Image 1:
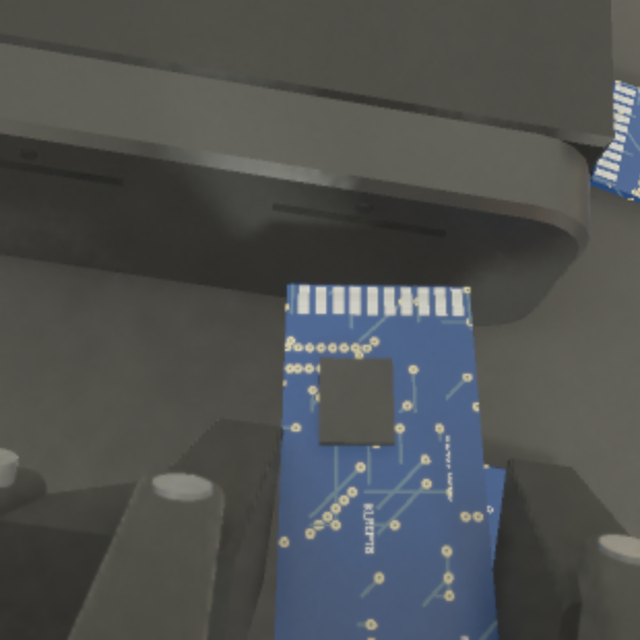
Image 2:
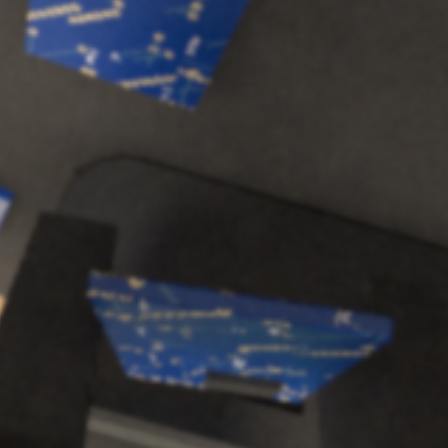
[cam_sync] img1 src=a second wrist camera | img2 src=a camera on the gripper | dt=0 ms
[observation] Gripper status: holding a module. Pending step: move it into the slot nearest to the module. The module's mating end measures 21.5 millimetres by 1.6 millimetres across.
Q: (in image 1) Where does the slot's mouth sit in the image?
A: (359, 220)

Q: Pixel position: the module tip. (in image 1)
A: (378, 287)

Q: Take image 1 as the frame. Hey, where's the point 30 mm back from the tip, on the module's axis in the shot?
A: (384, 546)

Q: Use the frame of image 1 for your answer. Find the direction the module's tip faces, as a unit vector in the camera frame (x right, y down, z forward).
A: [-0.02, -0.79, 0.61]

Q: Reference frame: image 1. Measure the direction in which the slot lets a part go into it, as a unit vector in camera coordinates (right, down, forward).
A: [0.09, -0.85, 0.51]

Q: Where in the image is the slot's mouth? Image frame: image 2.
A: (227, 387)

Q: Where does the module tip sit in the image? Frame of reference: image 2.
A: (213, 382)

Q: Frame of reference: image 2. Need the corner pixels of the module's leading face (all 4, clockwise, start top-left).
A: (130, 363), (299, 389), (297, 402), (128, 376)

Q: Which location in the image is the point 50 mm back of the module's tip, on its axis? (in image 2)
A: (236, 314)

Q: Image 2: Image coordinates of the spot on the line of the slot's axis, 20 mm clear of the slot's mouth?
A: (255, 353)

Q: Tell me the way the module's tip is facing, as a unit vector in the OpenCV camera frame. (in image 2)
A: [0.00, 0.14, 0.99]

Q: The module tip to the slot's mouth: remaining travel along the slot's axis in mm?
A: 9.6 mm

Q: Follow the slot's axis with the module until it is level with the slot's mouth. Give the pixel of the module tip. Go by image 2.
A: (203, 397)

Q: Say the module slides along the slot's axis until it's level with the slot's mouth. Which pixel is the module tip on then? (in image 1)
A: (385, 216)

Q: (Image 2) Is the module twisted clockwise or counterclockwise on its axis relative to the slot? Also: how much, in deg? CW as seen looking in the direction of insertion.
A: counterclockwise, 6°

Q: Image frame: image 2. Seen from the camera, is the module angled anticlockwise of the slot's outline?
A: Yes

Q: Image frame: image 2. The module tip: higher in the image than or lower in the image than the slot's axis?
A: lower

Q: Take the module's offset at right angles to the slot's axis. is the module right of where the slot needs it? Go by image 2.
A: no

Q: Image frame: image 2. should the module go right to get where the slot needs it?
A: yes

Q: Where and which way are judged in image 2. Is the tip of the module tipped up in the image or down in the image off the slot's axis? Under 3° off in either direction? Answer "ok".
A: up

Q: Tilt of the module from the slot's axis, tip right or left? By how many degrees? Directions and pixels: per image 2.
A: right, 7°

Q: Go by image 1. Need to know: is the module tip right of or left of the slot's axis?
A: right

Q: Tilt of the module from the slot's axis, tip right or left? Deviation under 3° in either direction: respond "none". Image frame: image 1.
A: left
